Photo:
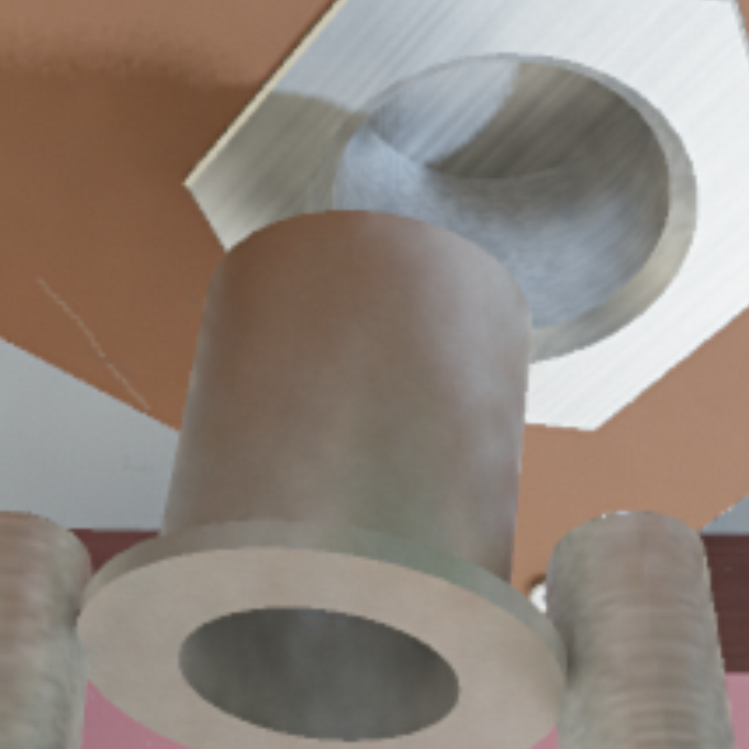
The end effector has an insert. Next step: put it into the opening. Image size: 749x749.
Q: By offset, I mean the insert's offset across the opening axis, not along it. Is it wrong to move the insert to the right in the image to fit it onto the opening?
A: No

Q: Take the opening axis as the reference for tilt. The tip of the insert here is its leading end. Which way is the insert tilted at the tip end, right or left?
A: Right

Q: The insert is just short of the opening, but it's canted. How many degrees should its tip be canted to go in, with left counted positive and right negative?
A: +5°

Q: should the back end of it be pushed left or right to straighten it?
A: right

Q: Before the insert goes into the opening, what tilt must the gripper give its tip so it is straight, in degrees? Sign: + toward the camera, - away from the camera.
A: -10°

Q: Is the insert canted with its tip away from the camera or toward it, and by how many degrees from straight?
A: Tip toward the camera, 10°

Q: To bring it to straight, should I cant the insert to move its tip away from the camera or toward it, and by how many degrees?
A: Tip away from the camera, 10°
